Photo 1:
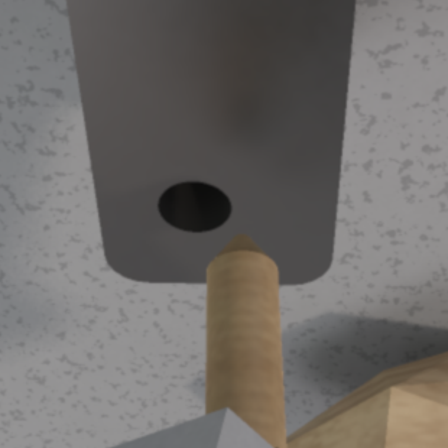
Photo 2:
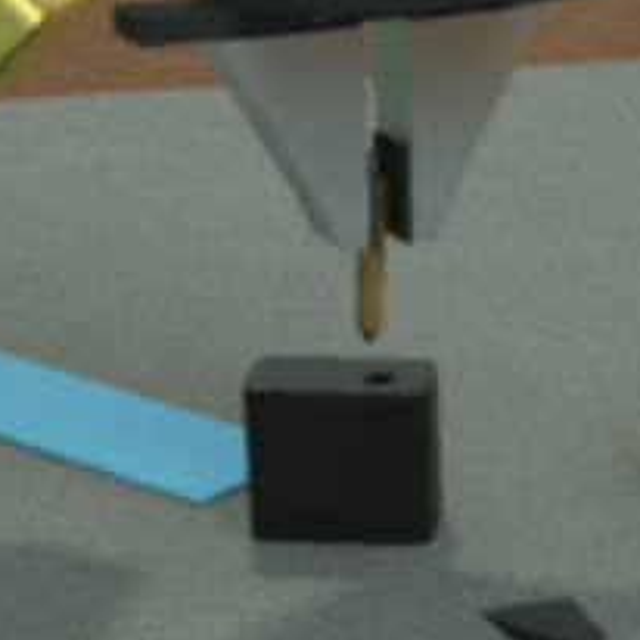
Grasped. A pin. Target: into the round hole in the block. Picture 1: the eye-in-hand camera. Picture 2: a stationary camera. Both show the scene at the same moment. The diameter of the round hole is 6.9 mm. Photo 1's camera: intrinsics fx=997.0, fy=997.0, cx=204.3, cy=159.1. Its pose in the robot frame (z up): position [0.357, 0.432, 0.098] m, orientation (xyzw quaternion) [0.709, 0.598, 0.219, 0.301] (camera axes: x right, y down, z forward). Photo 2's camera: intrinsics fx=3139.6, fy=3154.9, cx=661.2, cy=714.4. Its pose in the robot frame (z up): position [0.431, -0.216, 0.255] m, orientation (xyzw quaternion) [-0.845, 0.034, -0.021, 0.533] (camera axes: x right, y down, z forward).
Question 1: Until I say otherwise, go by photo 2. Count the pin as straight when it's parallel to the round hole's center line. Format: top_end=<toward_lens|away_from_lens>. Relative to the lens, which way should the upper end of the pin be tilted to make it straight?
top_end=toward_lens
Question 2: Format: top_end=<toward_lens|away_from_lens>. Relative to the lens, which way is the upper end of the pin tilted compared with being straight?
top_end=away_from_lens
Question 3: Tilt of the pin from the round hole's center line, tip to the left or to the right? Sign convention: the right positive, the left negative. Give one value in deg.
-4
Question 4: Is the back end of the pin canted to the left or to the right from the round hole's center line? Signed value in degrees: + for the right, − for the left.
4
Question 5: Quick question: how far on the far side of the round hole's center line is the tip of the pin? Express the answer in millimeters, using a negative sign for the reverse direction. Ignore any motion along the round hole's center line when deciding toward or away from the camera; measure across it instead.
4.9
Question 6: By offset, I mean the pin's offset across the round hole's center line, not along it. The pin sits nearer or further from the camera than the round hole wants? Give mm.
Further, 4.9 mm.
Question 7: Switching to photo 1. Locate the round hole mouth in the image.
(194, 207)
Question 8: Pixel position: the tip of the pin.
(241, 239)
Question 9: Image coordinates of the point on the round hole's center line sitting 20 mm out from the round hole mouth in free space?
(180, 391)
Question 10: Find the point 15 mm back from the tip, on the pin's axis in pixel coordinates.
(244, 393)
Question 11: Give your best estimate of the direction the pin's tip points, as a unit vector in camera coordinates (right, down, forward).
[0.01, -0.73, 0.68]
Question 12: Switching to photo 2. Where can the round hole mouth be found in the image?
(379, 378)
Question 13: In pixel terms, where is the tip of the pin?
(368, 342)
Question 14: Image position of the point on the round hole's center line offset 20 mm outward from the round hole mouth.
(375, 286)
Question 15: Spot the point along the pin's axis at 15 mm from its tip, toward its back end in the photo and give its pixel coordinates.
(370, 273)
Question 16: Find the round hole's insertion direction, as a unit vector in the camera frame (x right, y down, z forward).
[0.00, 0.90, 0.43]
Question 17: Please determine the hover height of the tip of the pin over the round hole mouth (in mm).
6.3 mm
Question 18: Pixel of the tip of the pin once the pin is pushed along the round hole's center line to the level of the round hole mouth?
(369, 371)
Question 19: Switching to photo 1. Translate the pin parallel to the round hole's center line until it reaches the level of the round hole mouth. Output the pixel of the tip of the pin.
(243, 187)
